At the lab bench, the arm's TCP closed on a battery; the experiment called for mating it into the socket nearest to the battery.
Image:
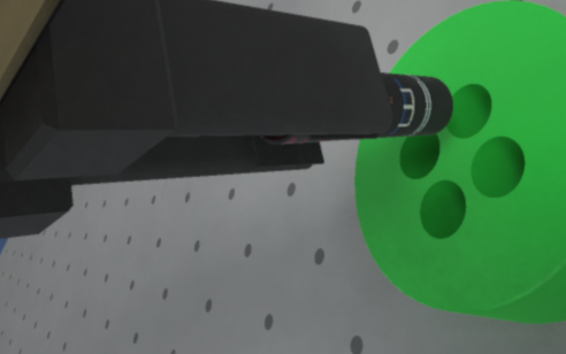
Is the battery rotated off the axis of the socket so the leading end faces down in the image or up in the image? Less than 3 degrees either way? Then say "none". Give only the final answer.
up
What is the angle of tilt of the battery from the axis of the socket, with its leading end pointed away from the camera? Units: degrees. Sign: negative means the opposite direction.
17
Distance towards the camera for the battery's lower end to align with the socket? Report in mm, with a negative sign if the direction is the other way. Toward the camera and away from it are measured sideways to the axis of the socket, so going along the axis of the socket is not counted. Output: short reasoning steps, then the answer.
Leading end at x=428, y=105, socket at x=467, y=110
Gap along the axis ≈ 15.9 mm
Pushed straight in, it lands at x=469, y=124
Its miss has a component of 7.7 px closer to the camera
Scale that way ≈ 2.9 px/mm
Offset = 7.7 / 2.9 = 2.7 mm
Answer: -2.7
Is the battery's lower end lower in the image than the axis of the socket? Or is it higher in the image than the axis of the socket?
lower
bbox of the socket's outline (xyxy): [445, 83, 491, 138]
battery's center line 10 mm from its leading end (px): x=404, y=105
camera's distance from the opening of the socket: 14.9 cm
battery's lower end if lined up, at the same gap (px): x=426, y=91
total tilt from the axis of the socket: 21 degrees
